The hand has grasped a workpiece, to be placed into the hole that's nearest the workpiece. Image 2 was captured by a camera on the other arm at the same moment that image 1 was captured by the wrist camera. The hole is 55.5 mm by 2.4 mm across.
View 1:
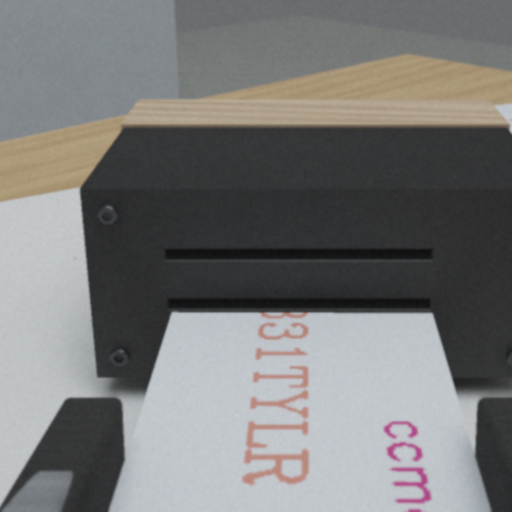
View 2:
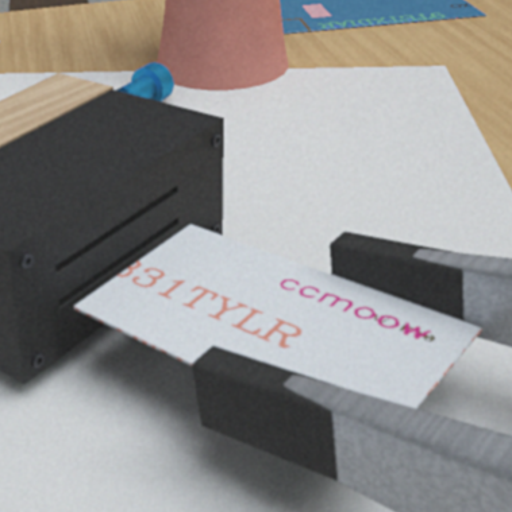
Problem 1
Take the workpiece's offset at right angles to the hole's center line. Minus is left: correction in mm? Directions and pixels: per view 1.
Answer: -0.7 mm
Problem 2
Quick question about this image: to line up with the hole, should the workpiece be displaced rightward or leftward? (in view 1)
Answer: It should be displaced leftward.
